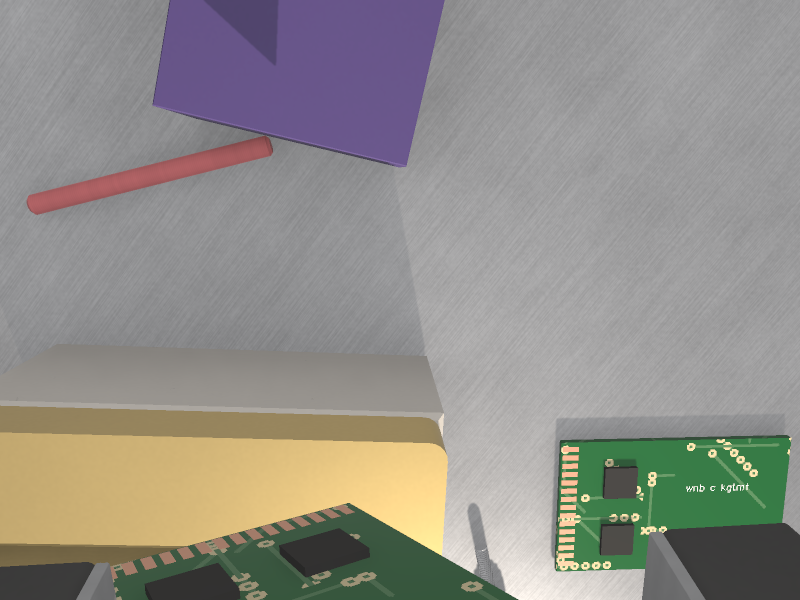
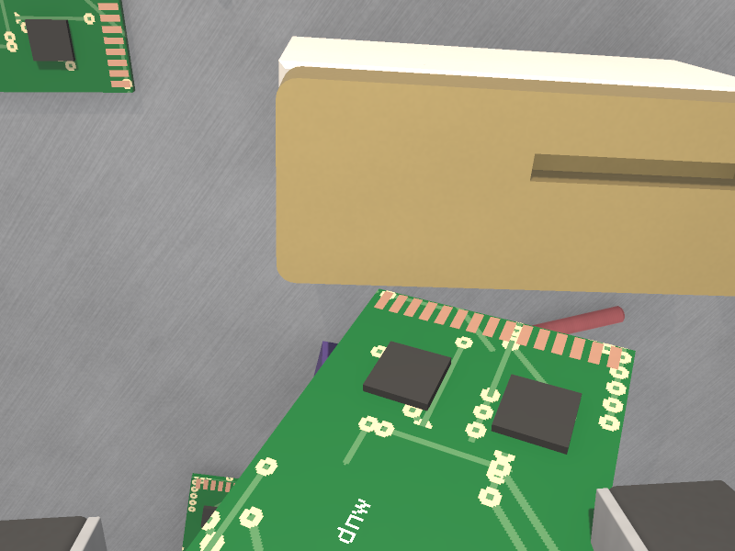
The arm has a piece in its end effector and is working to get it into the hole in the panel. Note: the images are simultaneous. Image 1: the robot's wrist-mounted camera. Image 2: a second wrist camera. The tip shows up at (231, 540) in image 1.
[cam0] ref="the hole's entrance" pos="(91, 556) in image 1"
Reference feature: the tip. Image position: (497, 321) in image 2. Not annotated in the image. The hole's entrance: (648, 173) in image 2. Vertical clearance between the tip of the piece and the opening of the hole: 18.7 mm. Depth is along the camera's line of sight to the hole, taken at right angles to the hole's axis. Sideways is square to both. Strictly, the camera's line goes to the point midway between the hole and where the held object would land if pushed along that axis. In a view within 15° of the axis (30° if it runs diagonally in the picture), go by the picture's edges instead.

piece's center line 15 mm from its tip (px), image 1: (274, 584)
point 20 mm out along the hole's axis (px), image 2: (729, 225)
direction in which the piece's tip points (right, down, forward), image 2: [0.42, -0.54, 0.73]
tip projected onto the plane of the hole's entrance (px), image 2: (467, 257)
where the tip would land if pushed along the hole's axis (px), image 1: (256, 472)

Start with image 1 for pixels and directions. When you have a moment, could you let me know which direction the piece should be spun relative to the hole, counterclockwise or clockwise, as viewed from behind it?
Clockwise

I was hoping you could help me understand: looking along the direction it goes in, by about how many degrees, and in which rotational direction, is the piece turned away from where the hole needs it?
4° counterclockwise

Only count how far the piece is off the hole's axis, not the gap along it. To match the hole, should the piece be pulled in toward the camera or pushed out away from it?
Pushed out

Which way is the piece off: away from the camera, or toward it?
toward

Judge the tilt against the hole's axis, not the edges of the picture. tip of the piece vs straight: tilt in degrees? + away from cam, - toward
+24°

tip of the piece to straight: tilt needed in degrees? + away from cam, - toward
-24°

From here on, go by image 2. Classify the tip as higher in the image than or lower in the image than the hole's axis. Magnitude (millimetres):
lower, 12.5 mm

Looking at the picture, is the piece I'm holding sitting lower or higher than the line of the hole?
lower

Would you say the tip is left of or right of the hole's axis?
left

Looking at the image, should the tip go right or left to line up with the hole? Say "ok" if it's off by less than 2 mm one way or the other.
right
